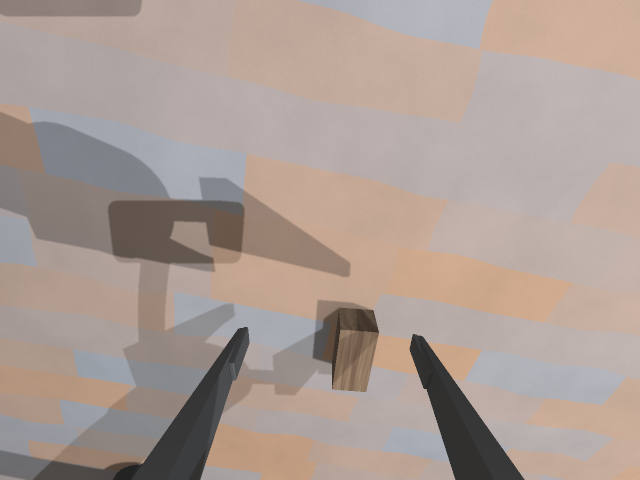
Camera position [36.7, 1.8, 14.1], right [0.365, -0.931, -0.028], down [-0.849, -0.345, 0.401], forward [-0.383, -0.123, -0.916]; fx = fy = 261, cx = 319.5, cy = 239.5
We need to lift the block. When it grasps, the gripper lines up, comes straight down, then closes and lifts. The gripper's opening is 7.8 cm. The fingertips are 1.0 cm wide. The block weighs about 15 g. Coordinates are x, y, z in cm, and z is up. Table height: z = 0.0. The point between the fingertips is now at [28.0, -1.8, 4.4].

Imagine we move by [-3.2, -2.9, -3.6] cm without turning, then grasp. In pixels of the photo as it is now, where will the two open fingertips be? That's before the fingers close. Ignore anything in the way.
[292, 342] and [409, 347]

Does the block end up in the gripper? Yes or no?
Yes
